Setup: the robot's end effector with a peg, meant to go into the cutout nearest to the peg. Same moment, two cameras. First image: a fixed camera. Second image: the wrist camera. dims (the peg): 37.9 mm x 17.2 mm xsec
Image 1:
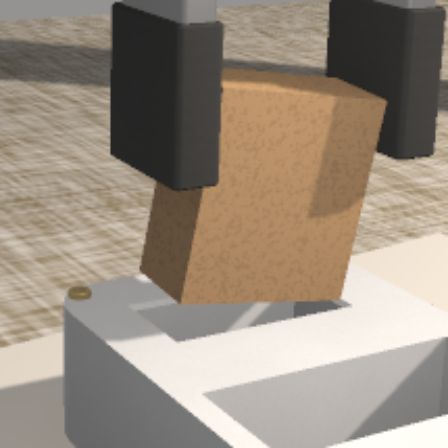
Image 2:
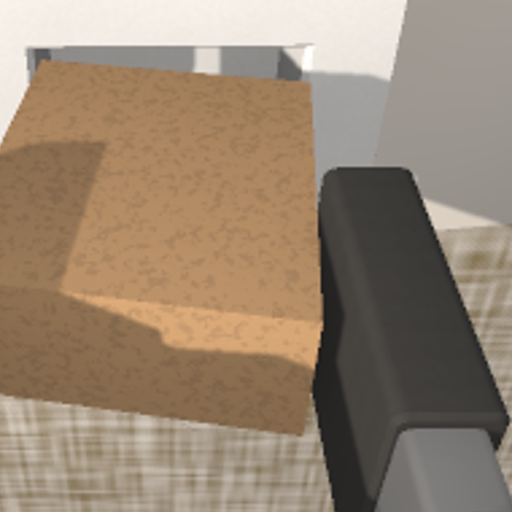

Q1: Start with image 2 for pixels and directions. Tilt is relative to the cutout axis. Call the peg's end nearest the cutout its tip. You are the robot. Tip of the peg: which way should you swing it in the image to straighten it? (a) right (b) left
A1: b
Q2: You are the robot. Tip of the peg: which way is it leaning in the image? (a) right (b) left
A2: a
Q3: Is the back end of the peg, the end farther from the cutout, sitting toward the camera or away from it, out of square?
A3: Toward the camera
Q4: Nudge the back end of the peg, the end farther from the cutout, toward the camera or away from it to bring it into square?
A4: Away from it
